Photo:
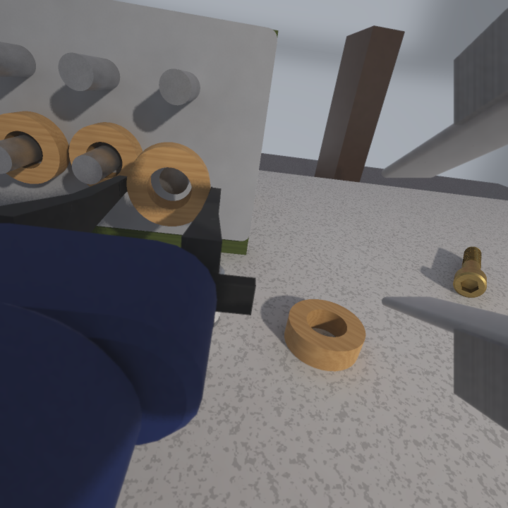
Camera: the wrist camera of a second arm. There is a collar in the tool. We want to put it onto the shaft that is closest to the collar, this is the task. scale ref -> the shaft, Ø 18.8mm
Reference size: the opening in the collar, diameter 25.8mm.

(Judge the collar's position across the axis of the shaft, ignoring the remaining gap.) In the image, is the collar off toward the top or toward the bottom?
Top
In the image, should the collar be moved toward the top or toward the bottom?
Bottom
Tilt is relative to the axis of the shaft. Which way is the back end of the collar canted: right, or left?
It's canted right.
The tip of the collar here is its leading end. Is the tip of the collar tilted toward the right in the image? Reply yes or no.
no
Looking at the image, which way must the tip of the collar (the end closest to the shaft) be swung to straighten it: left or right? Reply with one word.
right
